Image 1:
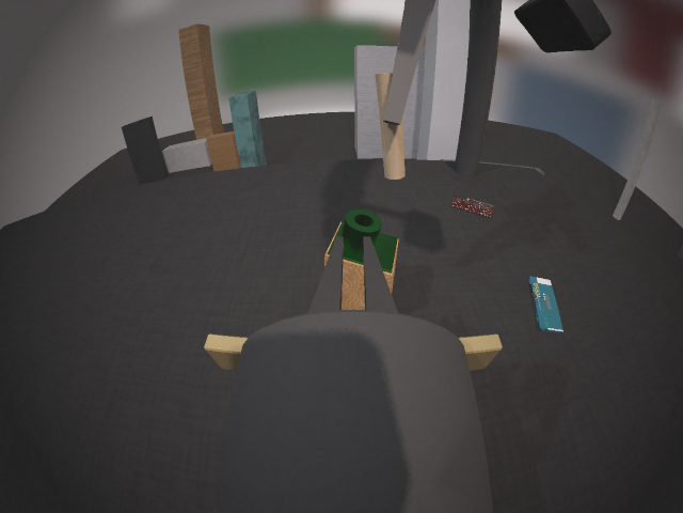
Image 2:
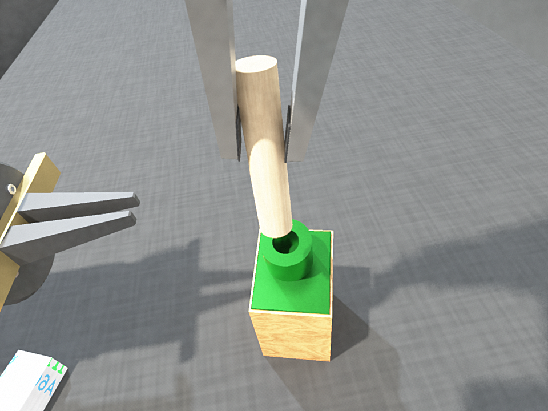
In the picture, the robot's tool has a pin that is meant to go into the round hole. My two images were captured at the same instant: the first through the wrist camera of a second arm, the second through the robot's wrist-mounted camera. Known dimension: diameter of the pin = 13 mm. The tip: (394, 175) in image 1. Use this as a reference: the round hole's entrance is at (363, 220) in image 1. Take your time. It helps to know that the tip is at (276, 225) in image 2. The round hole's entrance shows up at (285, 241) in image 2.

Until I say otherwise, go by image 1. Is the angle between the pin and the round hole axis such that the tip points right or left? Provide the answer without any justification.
Right
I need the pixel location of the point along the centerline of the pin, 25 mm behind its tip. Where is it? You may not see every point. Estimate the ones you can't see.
(392, 137)
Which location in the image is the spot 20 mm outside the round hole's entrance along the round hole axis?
(369, 196)
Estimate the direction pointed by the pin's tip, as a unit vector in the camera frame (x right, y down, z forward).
[0.12, 0.76, 0.64]
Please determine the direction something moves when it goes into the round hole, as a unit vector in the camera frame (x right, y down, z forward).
[-0.18, 0.72, 0.67]
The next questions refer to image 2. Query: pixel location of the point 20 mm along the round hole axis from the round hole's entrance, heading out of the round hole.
(281, 223)
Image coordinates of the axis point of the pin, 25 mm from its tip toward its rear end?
(269, 175)
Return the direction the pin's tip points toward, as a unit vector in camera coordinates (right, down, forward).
[0.10, 0.75, 0.65]
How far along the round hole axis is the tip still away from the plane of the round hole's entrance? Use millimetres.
39.6 mm
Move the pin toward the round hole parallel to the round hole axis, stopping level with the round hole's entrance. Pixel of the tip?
(285, 263)
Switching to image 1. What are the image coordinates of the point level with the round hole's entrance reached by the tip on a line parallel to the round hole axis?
(380, 224)
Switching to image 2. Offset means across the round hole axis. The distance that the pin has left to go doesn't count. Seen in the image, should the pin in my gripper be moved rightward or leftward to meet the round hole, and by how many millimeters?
Rightward, 2.6 mm
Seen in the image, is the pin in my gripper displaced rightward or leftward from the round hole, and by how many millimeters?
Leftward, 2.6 mm
